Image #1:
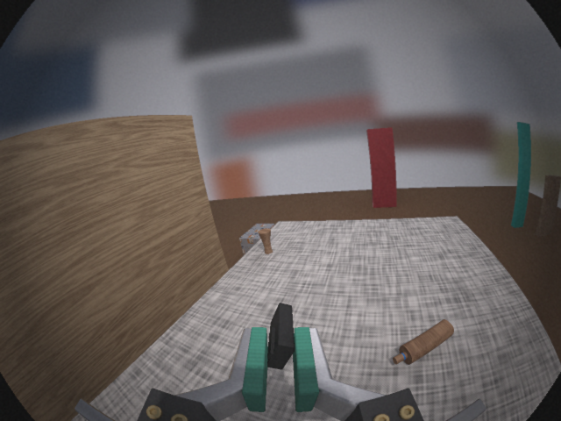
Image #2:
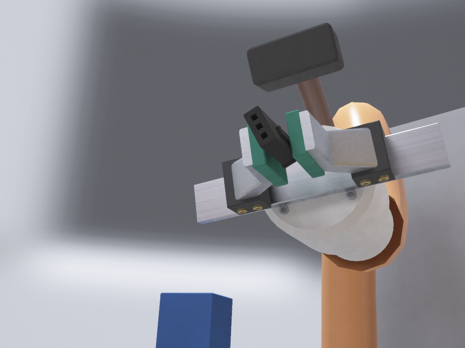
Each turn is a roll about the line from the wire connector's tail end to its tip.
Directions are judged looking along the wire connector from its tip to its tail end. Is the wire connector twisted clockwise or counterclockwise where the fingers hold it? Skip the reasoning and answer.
Counterclockwise
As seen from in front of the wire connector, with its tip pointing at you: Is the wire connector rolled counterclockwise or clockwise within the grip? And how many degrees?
18.2° counterclockwise
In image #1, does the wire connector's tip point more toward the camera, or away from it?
Away
